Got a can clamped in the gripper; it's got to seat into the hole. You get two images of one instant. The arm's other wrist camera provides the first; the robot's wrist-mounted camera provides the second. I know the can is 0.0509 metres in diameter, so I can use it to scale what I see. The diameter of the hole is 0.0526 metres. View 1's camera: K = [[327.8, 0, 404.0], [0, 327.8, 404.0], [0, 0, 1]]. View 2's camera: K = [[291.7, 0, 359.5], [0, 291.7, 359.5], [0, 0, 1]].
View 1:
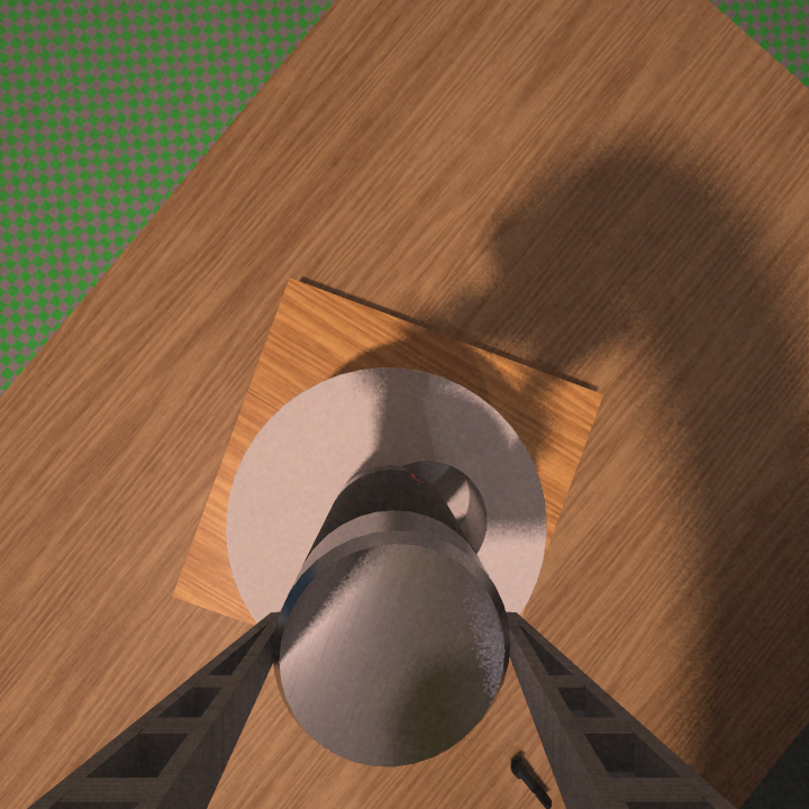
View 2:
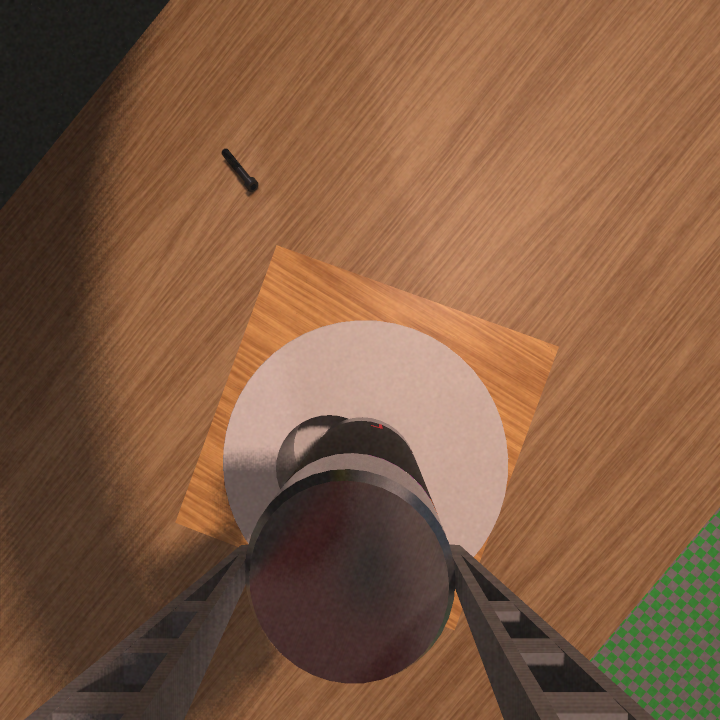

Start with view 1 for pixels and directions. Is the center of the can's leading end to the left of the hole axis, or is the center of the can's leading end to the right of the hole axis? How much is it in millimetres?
16.3 mm left

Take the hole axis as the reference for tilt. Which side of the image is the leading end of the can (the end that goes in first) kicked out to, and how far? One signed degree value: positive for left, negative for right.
2.1°
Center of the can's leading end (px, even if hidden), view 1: (389, 523)
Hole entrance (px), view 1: (427, 521)
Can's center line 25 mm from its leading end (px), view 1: (390, 549)
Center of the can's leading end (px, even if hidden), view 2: (362, 469)
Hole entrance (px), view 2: (329, 468)
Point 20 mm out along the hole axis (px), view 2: (323, 486)
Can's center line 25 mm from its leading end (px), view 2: (359, 491)
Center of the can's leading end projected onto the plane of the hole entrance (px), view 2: (362, 468)
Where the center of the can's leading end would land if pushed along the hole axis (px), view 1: (389, 522)

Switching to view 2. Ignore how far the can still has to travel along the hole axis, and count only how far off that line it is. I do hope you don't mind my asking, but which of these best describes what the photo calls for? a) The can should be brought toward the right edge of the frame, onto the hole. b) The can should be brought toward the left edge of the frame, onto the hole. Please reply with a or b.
b

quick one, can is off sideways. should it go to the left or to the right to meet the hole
to the left
